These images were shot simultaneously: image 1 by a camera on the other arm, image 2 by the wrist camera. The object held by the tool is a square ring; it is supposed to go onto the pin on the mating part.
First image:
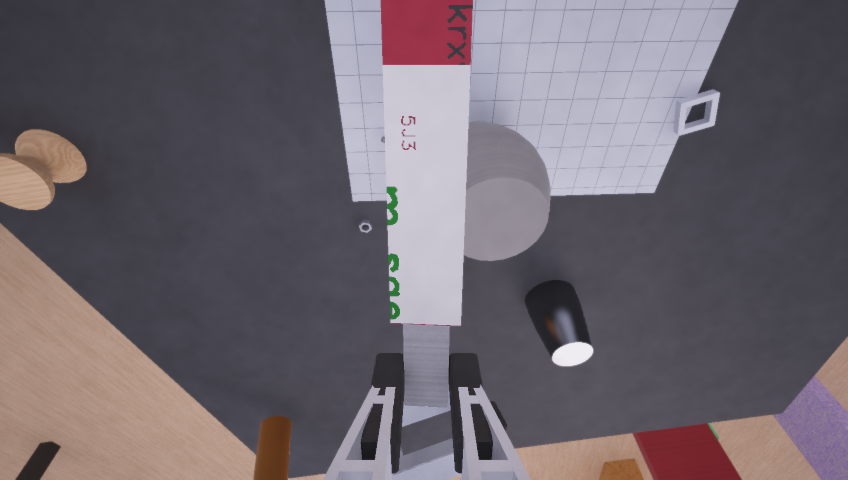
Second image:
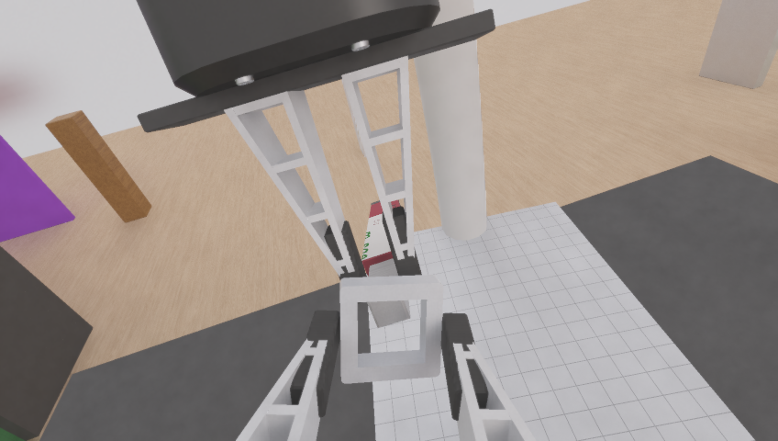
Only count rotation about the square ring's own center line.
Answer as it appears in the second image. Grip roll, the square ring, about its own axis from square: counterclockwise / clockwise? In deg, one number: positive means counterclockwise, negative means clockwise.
0
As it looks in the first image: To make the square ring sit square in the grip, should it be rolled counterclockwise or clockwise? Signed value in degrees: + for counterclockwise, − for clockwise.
0
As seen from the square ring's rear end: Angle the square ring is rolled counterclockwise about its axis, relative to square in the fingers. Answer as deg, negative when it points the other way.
0
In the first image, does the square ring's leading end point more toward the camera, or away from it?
Toward
